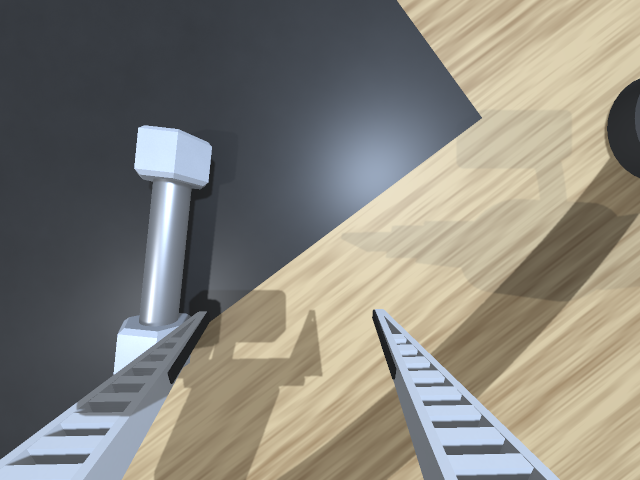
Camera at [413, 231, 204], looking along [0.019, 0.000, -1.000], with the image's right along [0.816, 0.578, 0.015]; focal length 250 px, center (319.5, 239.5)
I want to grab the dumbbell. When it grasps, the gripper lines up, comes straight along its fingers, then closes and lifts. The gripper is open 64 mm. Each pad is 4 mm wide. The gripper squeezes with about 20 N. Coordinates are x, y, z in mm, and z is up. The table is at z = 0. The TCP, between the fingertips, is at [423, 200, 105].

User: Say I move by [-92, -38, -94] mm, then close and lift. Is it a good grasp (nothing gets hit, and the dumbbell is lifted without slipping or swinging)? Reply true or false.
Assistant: true

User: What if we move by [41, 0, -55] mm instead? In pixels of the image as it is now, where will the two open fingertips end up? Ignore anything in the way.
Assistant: [302, 325] and [405, 323]

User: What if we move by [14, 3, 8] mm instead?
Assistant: [237, 338] and [412, 335]

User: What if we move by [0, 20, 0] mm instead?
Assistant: [240, 273] and [402, 271]

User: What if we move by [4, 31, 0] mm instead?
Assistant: [264, 257] and [425, 255]

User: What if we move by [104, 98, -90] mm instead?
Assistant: [446, 252] and [529, 251]

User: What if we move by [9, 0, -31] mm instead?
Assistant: [249, 307] and [372, 305]

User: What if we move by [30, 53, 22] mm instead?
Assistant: [359, 254] and [565, 252]

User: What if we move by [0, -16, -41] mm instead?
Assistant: [224, 316] and [339, 314]
